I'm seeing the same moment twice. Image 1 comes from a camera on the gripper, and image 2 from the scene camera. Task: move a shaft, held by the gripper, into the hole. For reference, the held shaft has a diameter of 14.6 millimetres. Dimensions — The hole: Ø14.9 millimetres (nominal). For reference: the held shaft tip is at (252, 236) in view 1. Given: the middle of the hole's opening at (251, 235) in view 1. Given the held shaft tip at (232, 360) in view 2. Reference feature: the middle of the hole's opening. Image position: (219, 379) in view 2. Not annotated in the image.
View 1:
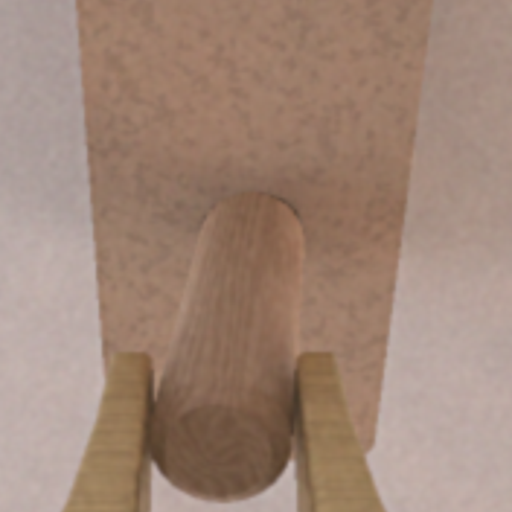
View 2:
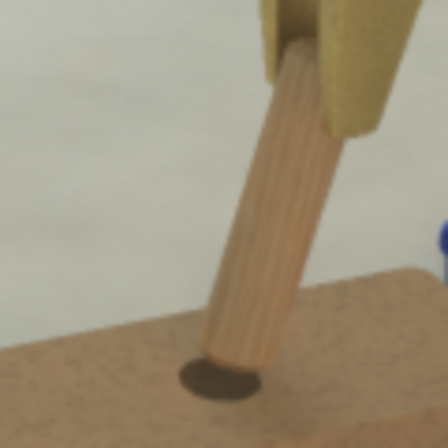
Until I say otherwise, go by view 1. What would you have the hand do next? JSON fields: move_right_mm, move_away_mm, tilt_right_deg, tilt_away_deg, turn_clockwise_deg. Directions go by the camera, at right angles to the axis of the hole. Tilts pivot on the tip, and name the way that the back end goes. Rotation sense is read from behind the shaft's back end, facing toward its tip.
{"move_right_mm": -0.1, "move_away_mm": 2.2, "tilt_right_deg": 4, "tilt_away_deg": 15, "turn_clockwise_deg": 0}
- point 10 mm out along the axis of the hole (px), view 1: (253, 277)
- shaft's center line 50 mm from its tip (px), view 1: (225, 405)
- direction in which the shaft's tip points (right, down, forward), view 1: [0.08, -0.46, 0.88]
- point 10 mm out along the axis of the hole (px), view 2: (225, 331)
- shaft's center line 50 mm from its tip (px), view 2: (314, 99)
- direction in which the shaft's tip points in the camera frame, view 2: [-0.26, 0.89, 0.37]
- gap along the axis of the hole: 3.4 mm
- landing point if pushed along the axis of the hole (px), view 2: (230, 376)
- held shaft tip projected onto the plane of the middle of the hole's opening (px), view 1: (252, 222)
